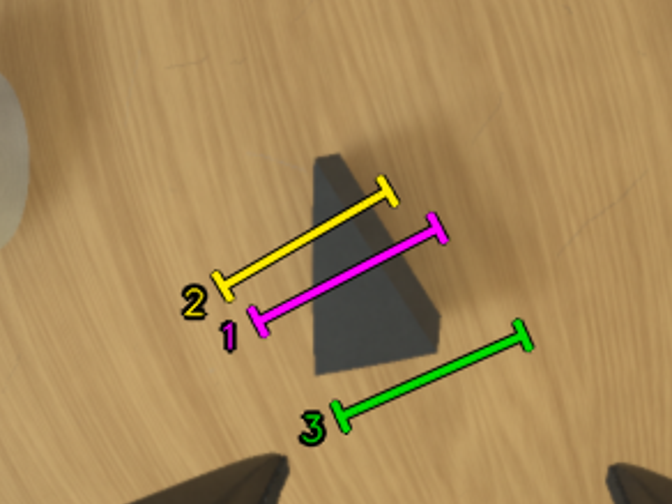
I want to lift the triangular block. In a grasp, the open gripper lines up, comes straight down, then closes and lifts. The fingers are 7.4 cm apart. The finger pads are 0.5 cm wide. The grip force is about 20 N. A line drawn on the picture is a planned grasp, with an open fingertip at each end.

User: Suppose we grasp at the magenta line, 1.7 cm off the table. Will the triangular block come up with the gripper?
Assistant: Yes.
